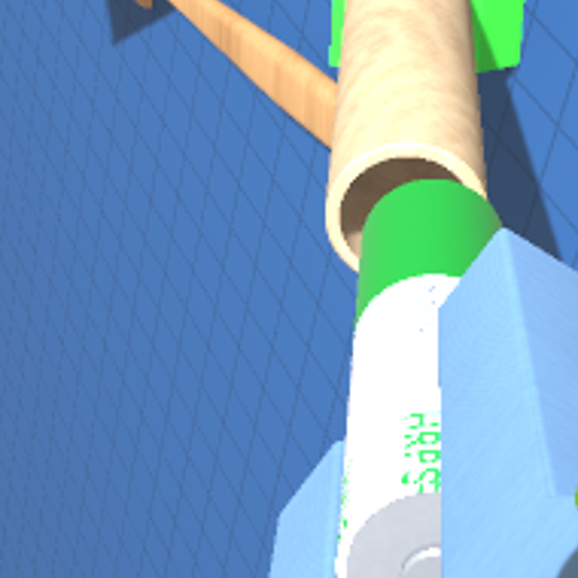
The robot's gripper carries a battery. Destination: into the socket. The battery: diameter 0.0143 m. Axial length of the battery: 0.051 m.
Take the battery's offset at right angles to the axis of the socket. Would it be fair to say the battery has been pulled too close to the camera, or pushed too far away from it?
pulled
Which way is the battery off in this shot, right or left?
It's off to the right.
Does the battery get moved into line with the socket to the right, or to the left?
left
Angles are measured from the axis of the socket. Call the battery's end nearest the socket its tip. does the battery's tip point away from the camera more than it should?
yes
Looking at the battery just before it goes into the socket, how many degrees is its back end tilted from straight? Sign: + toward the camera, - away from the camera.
+2.1°
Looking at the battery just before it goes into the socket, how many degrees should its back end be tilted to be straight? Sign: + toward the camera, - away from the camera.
-2.1°
